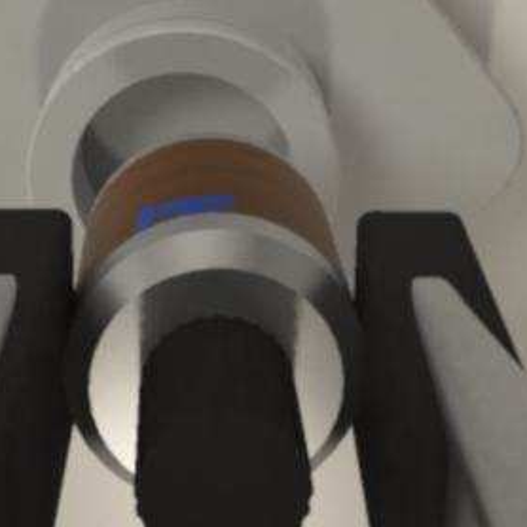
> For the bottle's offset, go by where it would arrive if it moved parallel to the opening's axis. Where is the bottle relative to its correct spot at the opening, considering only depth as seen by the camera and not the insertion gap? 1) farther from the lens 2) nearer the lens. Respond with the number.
2
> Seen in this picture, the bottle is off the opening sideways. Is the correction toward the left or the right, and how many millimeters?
Toward the left, 2 mm
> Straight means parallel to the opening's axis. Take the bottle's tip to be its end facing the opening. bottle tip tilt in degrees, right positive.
-2
